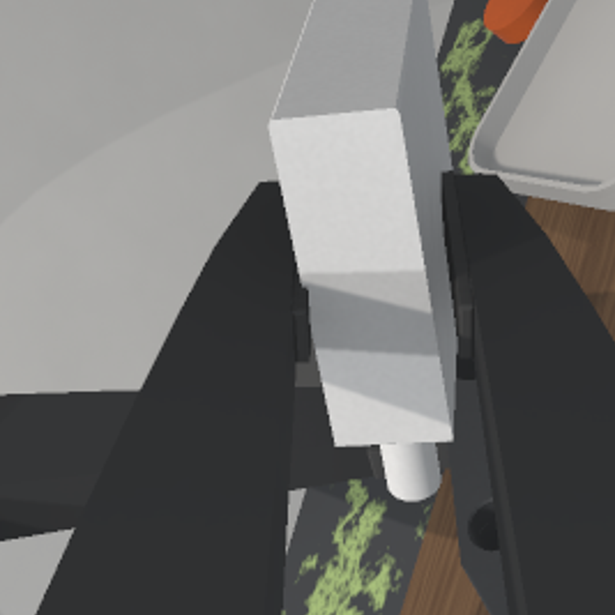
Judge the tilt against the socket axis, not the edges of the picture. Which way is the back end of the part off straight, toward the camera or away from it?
Away from the camera, by 7°.

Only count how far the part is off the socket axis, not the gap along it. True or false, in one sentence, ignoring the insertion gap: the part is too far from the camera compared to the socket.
True, it is too far from the camera.

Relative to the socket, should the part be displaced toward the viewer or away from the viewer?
Toward the viewer

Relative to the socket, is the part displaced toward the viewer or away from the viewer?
Away from the viewer

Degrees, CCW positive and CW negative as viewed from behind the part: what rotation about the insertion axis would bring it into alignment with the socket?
5°

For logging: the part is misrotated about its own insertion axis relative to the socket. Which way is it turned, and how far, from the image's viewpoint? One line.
clockwise 5 degrees

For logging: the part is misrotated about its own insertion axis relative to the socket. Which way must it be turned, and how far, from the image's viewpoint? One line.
counterclockwise 5 degrees

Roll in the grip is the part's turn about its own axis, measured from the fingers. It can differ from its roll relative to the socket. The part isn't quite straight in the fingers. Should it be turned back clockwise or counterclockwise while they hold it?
It should be turned back counterclockwise, 6 degrees.

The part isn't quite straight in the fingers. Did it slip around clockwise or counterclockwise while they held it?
It slipped around clockwise, 6 degrees.

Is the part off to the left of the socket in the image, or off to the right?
It's off to the left.

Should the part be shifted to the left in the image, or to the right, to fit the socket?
It should be shifted to the right.

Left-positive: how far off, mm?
5.7 mm

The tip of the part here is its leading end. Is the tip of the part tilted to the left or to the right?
The tip is tilted to the left.

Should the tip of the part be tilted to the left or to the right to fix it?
The tip should be tilted to the right.

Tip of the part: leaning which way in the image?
Left
